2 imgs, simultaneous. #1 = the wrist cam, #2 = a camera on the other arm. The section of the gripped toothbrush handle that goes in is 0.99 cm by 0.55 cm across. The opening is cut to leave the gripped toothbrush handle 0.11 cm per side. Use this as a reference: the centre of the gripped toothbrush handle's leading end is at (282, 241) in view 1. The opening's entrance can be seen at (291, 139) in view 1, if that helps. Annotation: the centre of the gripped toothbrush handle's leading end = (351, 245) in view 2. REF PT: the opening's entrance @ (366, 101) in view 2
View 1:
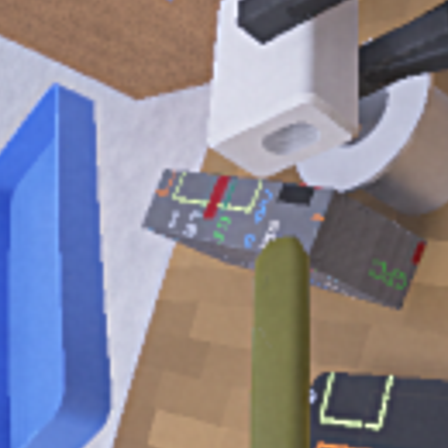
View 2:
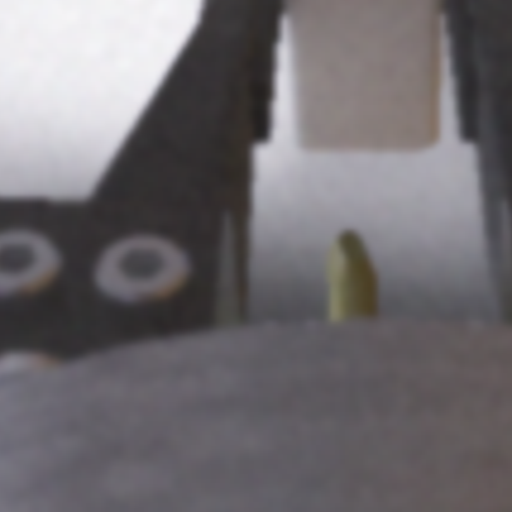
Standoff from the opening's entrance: 24 mm
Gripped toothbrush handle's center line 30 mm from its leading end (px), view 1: (279, 405)
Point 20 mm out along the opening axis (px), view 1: (288, 230)
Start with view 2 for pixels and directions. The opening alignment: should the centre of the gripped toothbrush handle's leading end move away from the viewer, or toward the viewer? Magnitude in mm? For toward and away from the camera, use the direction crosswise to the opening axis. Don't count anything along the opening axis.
Away, 1 mm
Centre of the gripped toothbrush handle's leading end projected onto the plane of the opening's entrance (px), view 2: (347, 105)
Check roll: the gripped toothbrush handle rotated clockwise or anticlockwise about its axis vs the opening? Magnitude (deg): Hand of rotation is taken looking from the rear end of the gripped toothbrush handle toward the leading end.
Clockwise, 16°
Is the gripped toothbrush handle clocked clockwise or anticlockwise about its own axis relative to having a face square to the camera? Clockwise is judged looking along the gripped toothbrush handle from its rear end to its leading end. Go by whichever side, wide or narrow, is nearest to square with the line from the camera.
Clockwise
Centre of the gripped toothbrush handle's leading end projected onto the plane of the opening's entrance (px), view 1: (286, 132)
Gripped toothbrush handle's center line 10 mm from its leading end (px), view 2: (353, 296)
